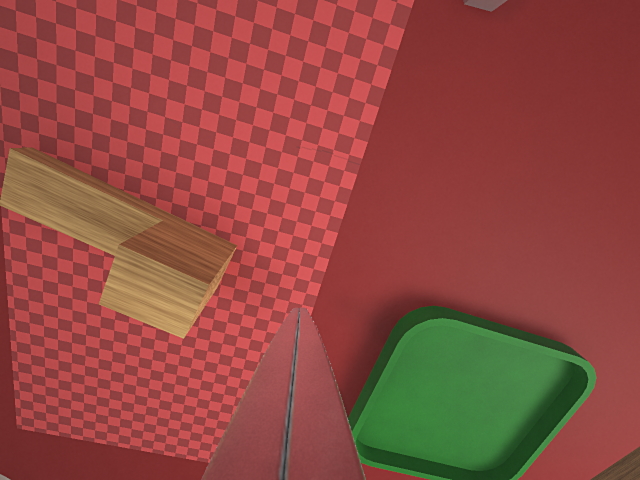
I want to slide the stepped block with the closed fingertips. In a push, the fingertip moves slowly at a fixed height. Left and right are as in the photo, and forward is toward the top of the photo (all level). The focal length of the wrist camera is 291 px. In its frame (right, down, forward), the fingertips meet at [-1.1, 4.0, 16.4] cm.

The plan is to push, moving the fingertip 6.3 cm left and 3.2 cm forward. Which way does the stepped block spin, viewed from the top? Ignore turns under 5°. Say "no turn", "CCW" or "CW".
CCW

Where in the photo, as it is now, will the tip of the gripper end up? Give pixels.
[178, 259]

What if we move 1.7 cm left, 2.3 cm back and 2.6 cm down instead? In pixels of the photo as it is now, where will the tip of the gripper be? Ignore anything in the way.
[277, 318]

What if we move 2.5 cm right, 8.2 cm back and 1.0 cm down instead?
[340, 404]

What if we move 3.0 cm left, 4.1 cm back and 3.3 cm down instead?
[262, 334]

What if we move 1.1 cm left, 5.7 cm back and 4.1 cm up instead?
[276, 458]
